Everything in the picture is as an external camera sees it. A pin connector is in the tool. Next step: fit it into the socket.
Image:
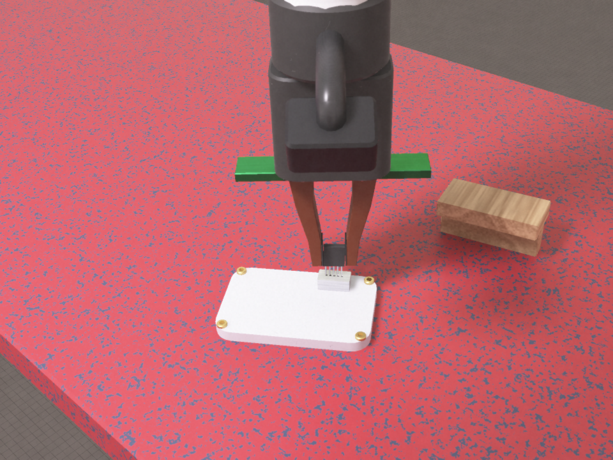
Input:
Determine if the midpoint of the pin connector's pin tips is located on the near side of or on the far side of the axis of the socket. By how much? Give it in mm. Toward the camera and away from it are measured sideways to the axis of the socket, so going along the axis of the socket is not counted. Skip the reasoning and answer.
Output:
1 mm to the near side
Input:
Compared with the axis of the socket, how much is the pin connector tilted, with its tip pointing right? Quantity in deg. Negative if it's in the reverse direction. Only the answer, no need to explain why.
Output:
-2.0
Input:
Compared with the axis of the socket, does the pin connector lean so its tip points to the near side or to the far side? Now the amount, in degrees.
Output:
0.2 degrees to the far side
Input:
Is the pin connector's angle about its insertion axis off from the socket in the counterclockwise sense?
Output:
Yes.
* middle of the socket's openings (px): (334, 275)
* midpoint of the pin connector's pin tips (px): (333, 274)
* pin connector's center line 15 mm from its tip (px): (334, 255)
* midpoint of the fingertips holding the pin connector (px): (334, 259)
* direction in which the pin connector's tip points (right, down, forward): [0.00, 0.81, 0.59]
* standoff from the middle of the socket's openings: 2 mm
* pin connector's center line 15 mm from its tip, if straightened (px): (333, 255)
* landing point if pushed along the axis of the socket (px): (333, 276)
